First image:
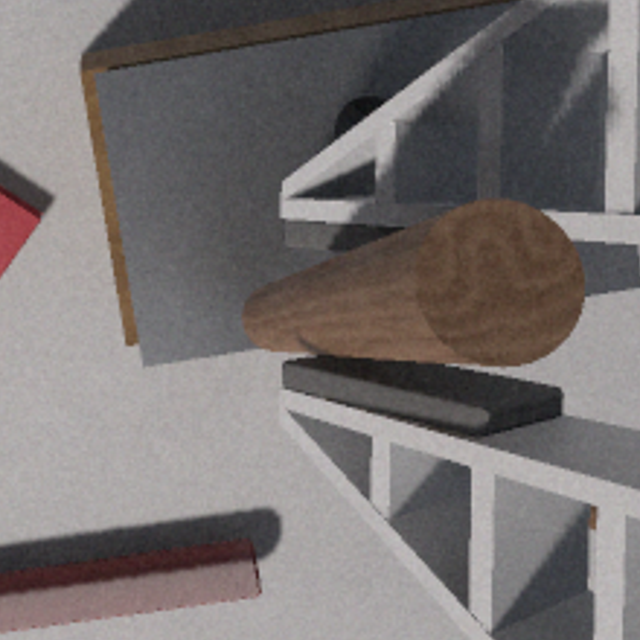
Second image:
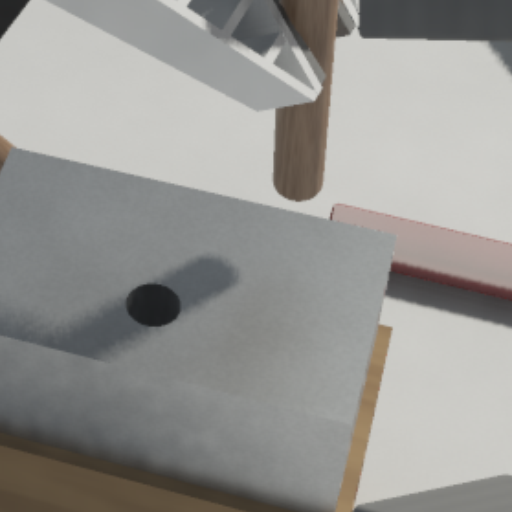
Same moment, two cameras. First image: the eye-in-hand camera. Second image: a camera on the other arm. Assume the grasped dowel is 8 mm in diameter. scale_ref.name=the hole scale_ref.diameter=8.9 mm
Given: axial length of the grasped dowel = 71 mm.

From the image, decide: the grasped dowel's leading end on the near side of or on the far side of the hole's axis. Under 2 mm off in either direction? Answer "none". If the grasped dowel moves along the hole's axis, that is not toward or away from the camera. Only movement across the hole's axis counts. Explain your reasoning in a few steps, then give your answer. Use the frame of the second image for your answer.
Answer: The second image: tip at [298, 180], hole at [153, 304]
The first image: tip at [275, 317], hole at [368, 129]
Let g be the gap along the axis, d the offset away from the second image's camera, and s the offset to the right in the second image
s ≈ 20.6 mm
In the second image it looks 21.6 mm out along the axis: 0.63 g + 0.77 d - 0.04 s = 21.6
In the first image it looks 21.9 mm across the axis (down is positive): 0.96 d + 0.28 s = 21.9
Solving: g = 15.1 mm, d = 16.8 mm
Final answer: far side

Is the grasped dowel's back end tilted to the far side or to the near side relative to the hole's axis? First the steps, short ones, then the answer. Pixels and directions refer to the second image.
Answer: If it were straight, the grasped dowel would be seen about 44° from end-on
It's seen about 32° from end-on
Its back end leans 44 - 32 = 12° to the near side, so its tip points to the far side
Final answer: near side

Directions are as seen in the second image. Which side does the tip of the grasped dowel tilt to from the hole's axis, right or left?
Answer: right
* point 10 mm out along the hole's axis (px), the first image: [390, 128]
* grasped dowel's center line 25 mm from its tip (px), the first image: [315, 311]
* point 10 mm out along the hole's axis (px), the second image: [156, 264]
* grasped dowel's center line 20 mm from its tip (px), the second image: [302, 109]
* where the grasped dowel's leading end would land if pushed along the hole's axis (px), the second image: [289, 242]
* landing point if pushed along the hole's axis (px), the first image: [257, 297]

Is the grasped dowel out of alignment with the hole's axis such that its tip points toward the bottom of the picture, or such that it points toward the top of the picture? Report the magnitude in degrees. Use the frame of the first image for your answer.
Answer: 12 degrees down

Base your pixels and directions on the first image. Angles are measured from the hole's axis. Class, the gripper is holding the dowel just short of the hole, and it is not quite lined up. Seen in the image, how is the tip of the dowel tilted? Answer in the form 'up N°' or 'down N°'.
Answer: down 12°
